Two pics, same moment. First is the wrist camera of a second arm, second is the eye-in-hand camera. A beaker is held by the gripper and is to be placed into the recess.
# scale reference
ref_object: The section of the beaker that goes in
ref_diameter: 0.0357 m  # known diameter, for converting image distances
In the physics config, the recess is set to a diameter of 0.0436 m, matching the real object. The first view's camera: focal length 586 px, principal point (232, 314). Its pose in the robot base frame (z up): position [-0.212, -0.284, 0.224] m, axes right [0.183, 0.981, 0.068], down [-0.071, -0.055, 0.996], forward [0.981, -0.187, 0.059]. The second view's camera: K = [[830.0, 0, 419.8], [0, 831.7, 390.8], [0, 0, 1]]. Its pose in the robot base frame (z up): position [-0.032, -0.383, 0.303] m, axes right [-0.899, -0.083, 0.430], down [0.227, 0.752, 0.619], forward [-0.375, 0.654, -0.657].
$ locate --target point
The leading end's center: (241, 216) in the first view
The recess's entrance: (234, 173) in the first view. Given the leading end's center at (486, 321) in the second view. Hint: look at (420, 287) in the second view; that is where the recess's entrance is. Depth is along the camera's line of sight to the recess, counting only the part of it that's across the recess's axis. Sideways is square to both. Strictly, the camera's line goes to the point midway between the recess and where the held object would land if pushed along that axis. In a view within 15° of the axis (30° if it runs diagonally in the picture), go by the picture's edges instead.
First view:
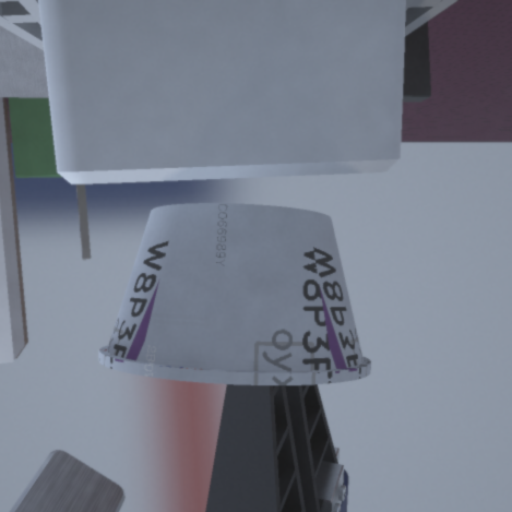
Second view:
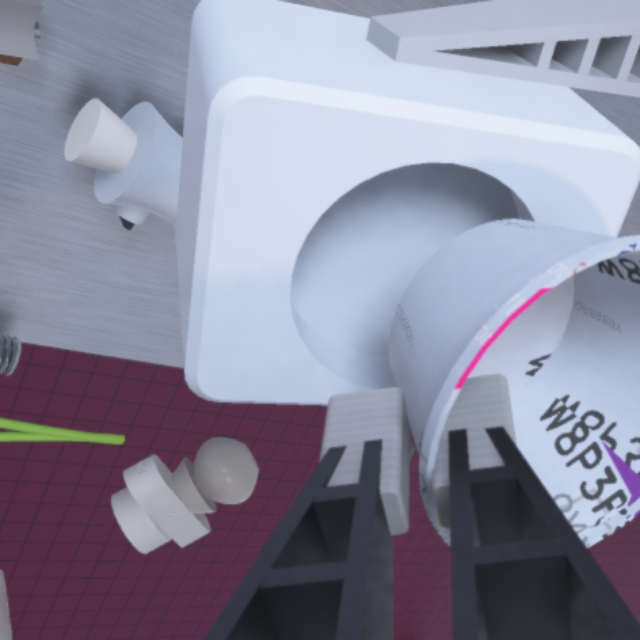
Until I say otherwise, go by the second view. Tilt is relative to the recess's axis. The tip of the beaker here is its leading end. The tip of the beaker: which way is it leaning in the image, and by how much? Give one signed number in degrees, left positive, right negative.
12.4°

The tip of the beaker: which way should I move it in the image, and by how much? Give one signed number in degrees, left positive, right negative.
-12.4°

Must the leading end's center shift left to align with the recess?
yes

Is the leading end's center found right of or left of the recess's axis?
right

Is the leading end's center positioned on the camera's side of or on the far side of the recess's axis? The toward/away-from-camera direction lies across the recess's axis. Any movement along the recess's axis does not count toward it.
far side

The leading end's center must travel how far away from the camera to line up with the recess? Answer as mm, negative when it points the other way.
-7
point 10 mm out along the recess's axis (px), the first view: (236, 220)
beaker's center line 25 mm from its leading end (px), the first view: (235, 340)
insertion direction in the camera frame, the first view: [-0.04, -0.97, -0.26]
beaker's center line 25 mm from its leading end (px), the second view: (577, 403)
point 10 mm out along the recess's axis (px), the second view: (436, 319)
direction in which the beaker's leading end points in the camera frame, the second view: [-0.47, -0.53, 0.71]
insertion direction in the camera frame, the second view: [-0.25, -0.60, 0.76]
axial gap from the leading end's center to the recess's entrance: 8 mm
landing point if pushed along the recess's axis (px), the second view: (471, 296)
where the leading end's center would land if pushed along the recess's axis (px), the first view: (239, 174)
